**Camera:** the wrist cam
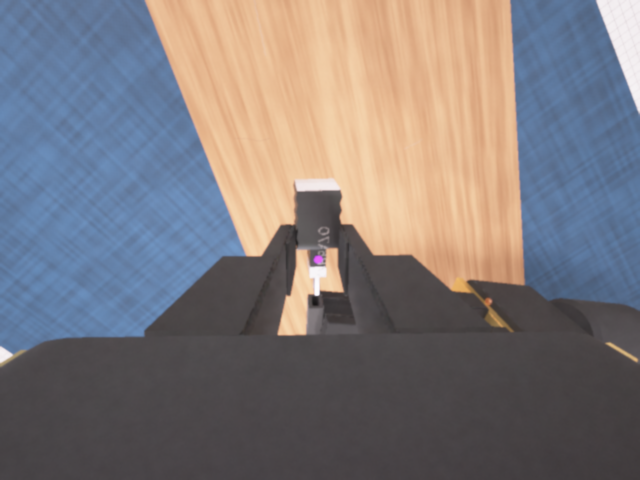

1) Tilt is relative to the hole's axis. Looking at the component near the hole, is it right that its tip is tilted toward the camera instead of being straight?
Yes
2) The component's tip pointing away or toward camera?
toward
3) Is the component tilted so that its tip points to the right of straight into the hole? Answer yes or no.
yes
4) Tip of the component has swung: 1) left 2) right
2
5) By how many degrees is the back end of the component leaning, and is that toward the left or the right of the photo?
2°, toward the left.
